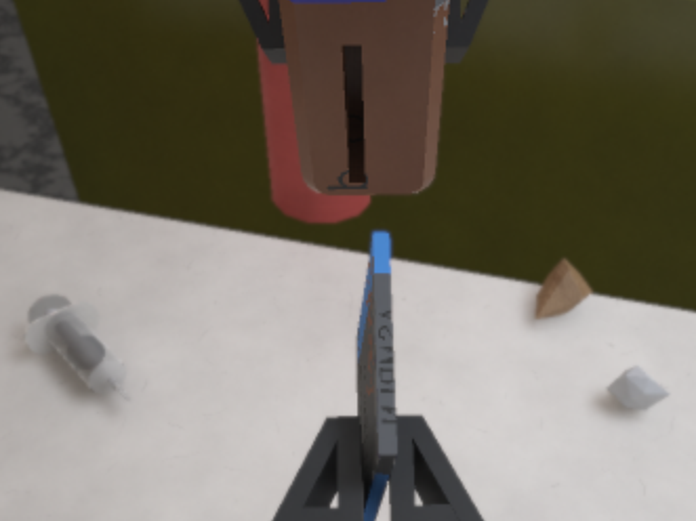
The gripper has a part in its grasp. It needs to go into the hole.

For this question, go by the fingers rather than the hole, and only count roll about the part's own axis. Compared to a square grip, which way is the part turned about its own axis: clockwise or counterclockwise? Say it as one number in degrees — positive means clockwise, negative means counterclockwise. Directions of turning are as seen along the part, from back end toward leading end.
7
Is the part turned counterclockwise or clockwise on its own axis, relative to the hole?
clockwise
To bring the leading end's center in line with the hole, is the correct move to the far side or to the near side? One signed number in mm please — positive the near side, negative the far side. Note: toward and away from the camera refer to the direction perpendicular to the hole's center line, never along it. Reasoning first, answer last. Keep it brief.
Leading end at (371, 289), hole at (354, 120)
Gap along the axis ≈ 26.6 mm
Pushed straight in, it lands at (368, 157)
Its miss has a component of 36.6 px to the far side
Scale that way ≈ 5.24 px/mm
Offset = 36.6 / 5.24 = 7.0 mm
So: 7.0
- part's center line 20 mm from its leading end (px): (373, 411)
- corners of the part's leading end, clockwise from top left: (373, 230), (389, 231), (369, 337), (356, 336)
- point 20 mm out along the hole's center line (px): (355, 220)
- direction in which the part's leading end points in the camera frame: [-0.03, -0.89, 0.45]
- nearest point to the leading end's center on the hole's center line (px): (356, 257)
